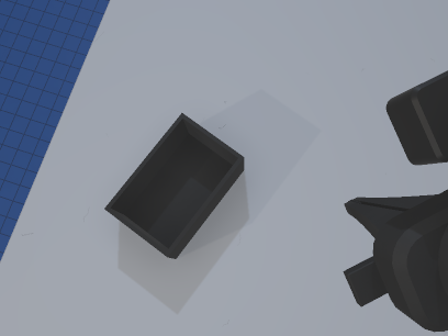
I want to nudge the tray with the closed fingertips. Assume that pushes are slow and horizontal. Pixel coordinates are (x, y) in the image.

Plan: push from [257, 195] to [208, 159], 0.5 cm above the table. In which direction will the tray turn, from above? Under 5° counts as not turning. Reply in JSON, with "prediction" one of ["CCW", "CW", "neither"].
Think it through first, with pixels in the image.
In the image, it goes mostly left.
The center of mass is at [179, 189].
The push's line passes above the center of mass.
Pushing left, above the center of mass, turns it counterclockwise.
Answer: {"prediction": "CCW"}
